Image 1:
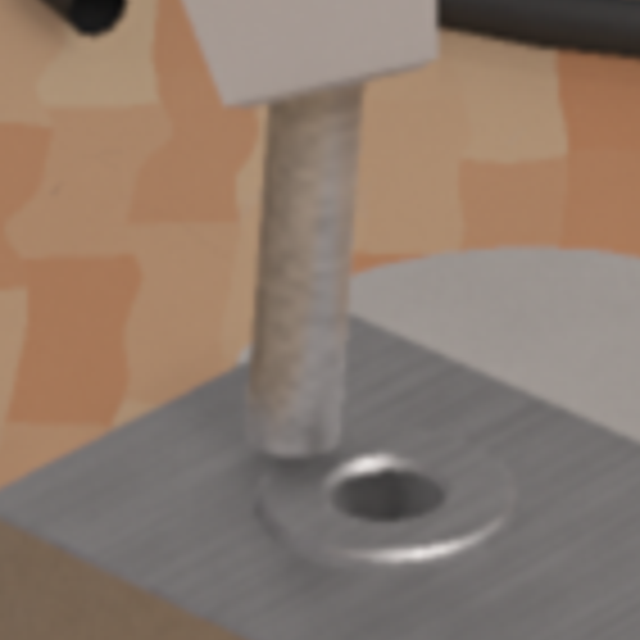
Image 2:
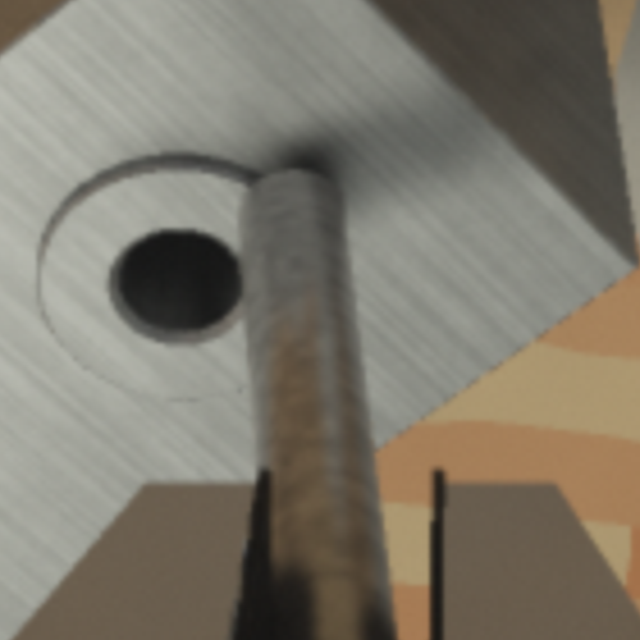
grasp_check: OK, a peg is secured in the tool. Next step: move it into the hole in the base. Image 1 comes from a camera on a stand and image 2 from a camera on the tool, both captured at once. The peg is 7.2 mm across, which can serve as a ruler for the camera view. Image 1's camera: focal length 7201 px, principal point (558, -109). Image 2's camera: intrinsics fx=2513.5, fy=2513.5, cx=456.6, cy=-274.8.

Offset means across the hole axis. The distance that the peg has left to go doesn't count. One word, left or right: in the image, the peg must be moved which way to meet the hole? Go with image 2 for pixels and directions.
left

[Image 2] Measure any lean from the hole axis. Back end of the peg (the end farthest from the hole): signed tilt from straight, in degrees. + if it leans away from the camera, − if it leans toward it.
4°

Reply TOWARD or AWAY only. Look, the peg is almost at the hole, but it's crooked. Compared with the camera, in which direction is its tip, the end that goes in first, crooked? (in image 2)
TOWARD

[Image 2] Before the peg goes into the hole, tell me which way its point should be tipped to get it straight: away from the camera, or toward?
Away

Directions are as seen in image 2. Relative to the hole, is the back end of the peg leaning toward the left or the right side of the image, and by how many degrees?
Toward the right side, 6 degrees

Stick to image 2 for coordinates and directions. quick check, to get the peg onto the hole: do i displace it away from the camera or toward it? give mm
away from the camera, 7.2 mm

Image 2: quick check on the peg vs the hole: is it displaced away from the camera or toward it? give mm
toward the camera, 7.2 mm
